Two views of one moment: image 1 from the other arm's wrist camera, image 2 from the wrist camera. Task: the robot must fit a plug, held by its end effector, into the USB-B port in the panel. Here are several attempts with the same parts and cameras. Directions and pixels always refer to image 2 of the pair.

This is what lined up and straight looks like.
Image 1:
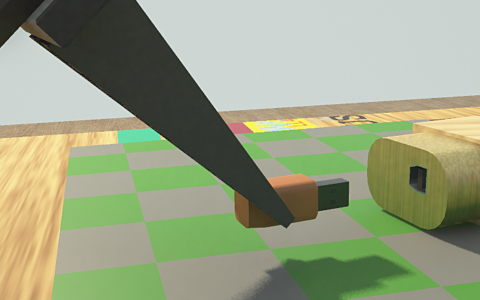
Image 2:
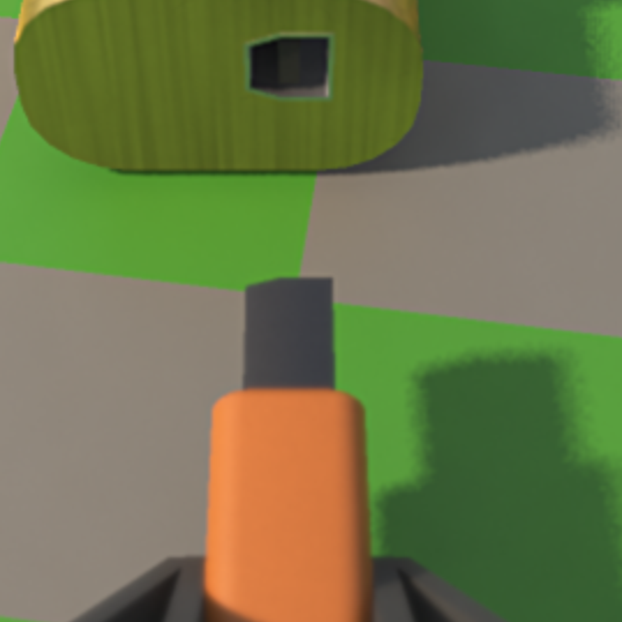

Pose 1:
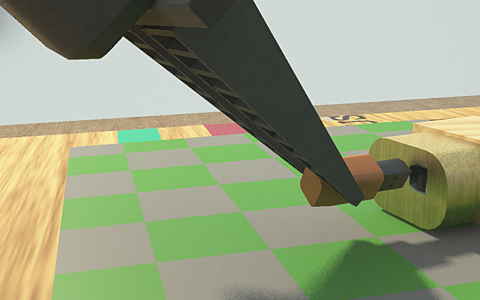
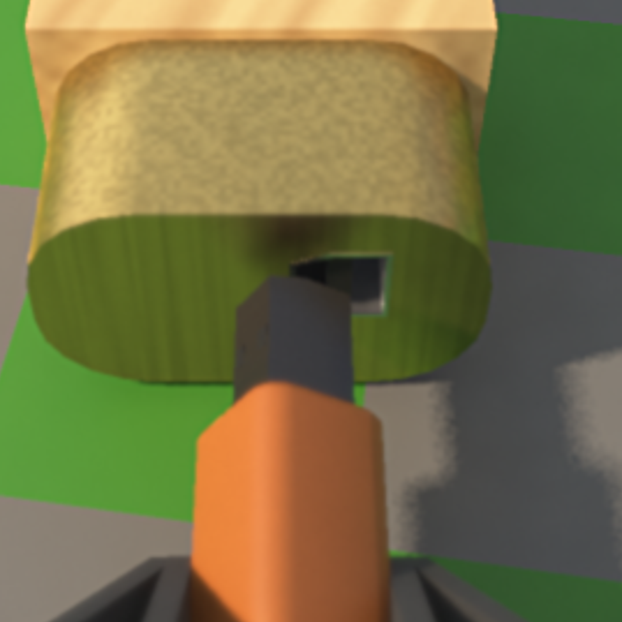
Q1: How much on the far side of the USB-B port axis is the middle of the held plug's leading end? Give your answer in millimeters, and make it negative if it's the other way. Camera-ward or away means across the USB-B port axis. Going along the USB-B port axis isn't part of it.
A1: -1.8
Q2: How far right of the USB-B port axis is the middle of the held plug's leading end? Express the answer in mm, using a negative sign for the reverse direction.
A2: -4.4
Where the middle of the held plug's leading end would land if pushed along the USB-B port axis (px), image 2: (289,274)

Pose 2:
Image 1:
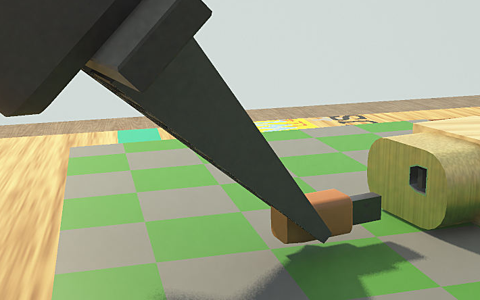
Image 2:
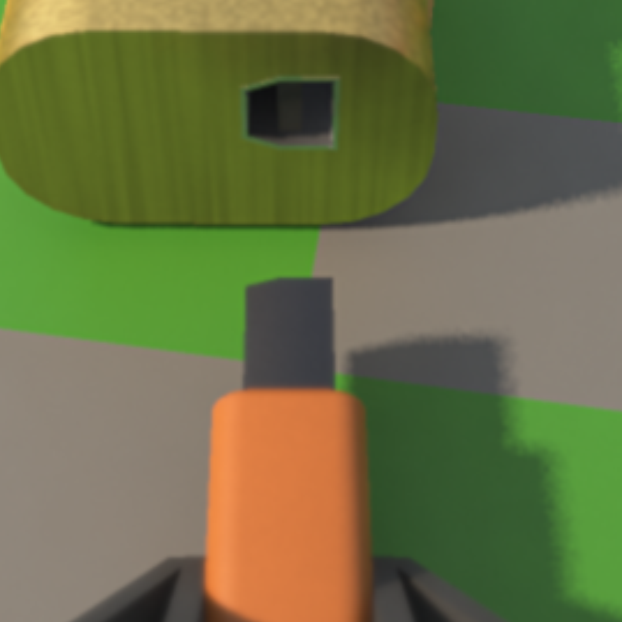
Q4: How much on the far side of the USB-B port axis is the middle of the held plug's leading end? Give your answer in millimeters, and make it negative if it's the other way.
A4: 6.3
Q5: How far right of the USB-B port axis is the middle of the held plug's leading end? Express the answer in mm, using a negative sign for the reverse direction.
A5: 0.1
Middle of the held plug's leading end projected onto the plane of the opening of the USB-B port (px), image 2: (290,159)

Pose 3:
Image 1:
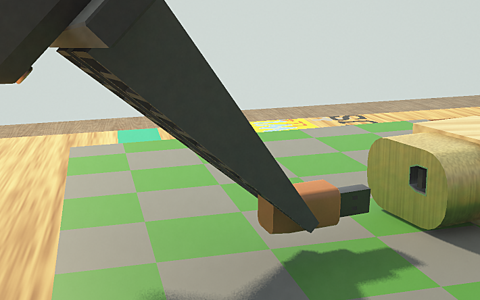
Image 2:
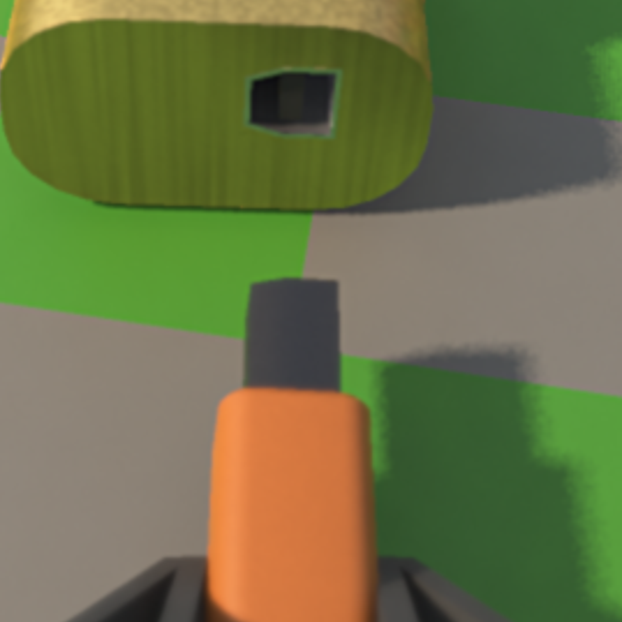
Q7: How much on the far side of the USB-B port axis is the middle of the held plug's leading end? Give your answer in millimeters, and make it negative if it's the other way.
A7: 3.1
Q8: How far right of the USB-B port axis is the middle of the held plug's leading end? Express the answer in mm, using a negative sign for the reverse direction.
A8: -0.1
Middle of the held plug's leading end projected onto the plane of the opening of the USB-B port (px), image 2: (290,124)

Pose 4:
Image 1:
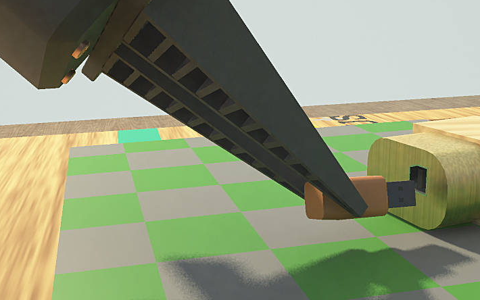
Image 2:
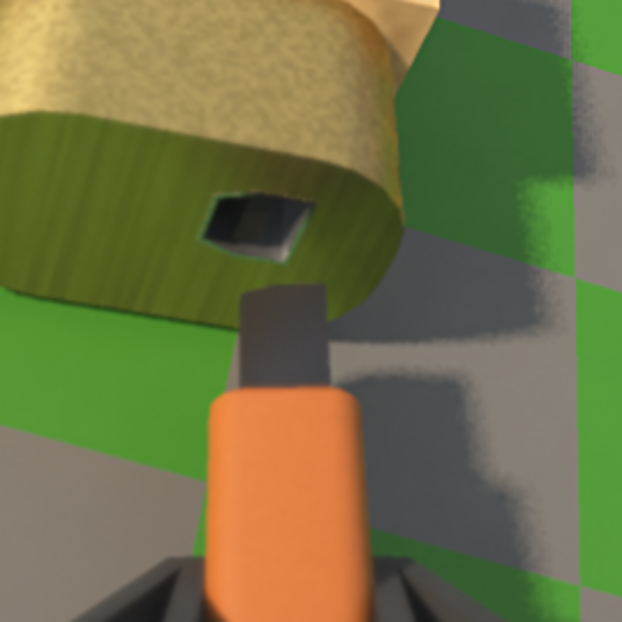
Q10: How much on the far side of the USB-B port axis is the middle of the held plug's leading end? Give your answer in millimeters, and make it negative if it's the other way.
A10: 3.7
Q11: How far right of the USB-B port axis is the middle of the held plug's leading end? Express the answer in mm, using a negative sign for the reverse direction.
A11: 2.6
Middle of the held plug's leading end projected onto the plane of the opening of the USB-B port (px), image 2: (283,251)

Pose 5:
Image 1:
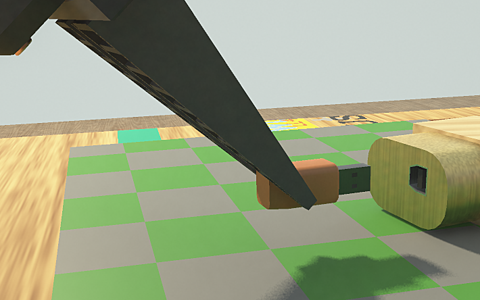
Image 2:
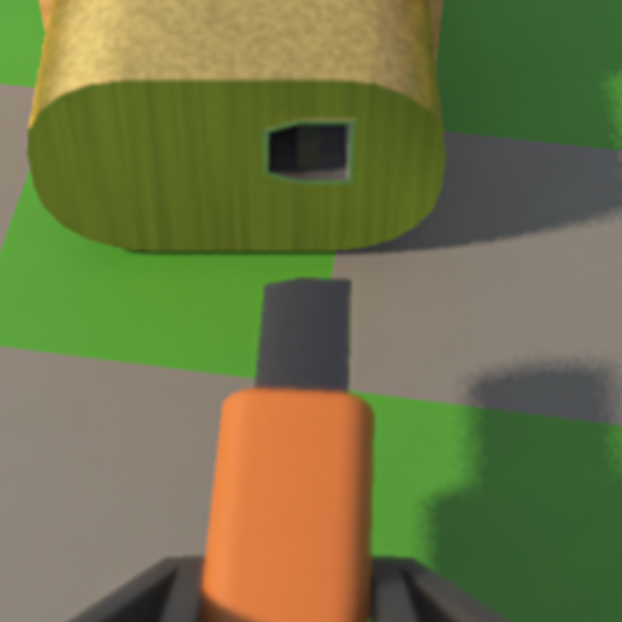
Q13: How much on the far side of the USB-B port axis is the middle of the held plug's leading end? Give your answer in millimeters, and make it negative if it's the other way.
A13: -3.7
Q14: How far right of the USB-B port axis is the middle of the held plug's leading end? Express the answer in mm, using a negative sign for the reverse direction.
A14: -0.2
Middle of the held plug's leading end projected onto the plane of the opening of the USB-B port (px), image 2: (306,127)
